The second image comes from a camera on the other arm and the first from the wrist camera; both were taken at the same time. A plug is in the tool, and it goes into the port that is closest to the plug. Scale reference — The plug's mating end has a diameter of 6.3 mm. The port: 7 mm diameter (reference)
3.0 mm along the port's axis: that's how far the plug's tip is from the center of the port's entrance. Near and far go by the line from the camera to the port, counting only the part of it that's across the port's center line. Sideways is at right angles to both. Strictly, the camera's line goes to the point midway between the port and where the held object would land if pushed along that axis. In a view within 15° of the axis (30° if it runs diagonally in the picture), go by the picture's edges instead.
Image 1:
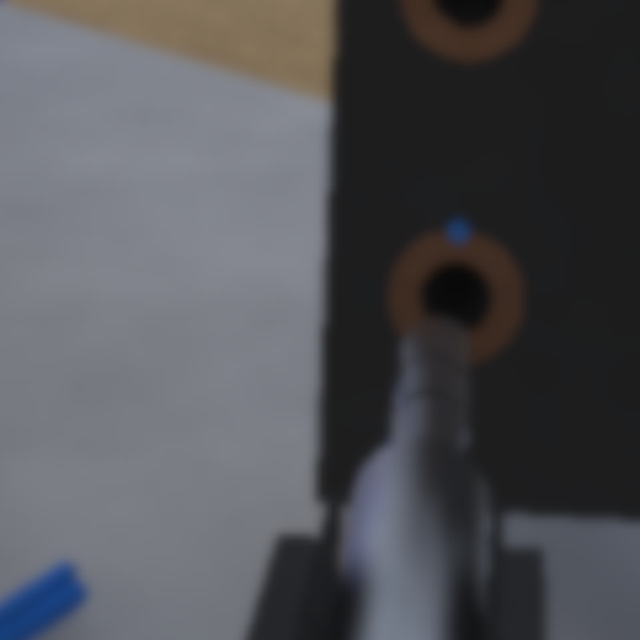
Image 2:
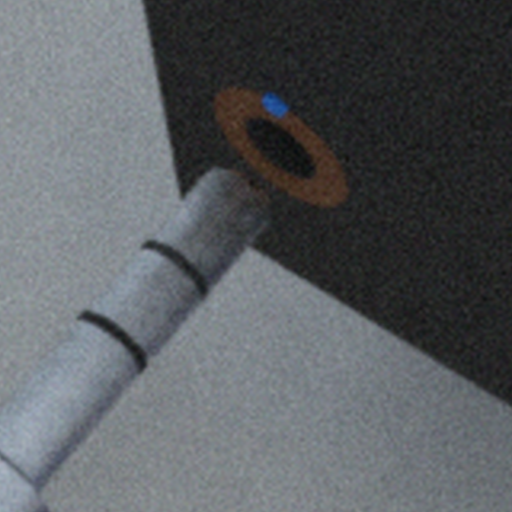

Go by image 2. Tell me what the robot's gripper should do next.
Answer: Tilt the plug's back end 3 deg away from the camera, pivoting on its leading end. Shift the plug 3.7 mm towards the camera. Then guide it straight in.
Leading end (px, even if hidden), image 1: (437, 346)
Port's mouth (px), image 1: (456, 297)
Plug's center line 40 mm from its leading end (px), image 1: (413, 574)
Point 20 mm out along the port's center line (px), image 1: (443, 399)
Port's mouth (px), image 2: (280, 148)
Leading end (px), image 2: (245, 189)
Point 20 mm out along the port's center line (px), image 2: (117, 336)
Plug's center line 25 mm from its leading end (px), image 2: (39, 425)
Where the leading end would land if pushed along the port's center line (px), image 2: (268, 162)
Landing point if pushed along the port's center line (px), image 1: (439, 332)
